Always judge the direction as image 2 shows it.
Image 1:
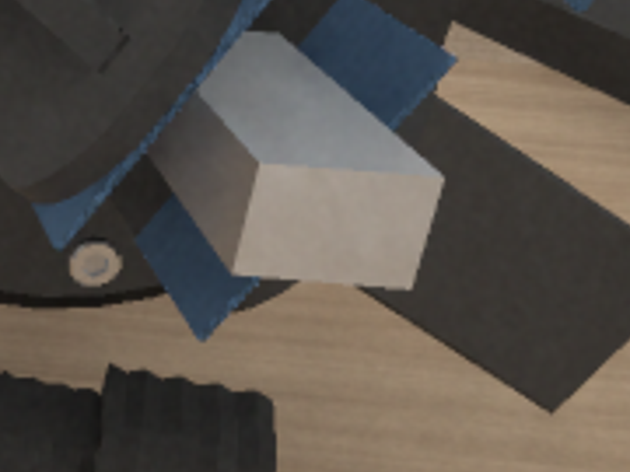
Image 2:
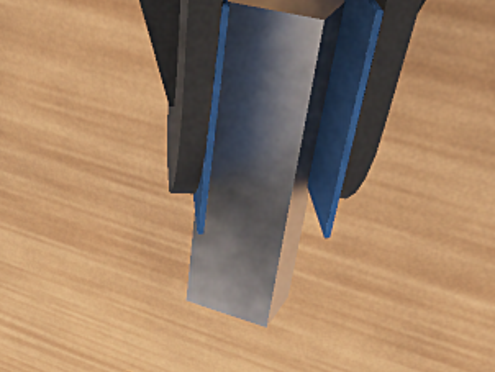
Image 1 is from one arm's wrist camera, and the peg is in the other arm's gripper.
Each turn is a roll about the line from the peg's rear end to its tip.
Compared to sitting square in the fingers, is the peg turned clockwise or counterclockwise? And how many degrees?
clockwise, 28°
